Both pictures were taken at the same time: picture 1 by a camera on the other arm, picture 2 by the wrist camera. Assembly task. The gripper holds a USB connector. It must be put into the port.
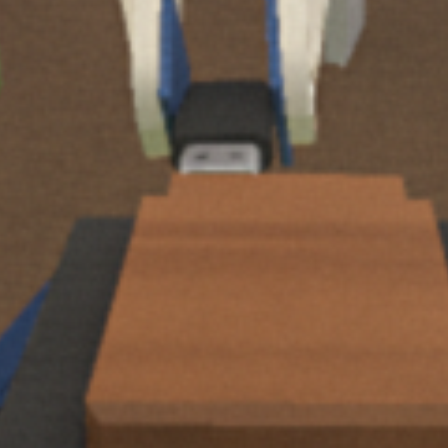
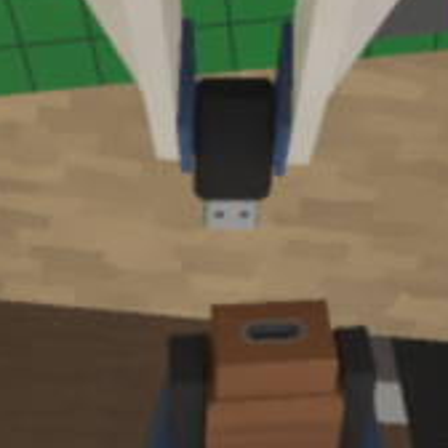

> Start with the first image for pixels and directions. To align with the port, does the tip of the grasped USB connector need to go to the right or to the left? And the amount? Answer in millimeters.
7 mm right

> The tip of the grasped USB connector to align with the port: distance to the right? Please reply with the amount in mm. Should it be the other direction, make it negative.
7

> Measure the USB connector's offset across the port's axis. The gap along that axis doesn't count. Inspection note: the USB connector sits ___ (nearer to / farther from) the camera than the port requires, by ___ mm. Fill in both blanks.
Farther from, 4 mm

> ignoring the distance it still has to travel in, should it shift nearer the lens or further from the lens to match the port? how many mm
nearer the lens, 4 mm
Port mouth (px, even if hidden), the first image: (286, 243)
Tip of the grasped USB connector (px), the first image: (217, 179)
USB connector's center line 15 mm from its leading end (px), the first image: (225, 128)
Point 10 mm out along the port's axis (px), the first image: (287, 197)
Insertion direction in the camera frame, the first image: [0.02, 0.35, -0.94]
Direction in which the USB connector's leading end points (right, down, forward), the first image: [0.02, 0.35, -0.94]
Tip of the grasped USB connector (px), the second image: (230, 224)
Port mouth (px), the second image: (273, 331)
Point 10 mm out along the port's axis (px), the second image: (276, 289)
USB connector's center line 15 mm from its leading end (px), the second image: (233, 147)
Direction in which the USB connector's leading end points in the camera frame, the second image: [-0.03, 0.76, 0.65]
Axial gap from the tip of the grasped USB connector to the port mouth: 21 mm
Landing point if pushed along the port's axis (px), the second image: (227, 319)
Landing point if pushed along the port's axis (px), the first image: (203, 274)
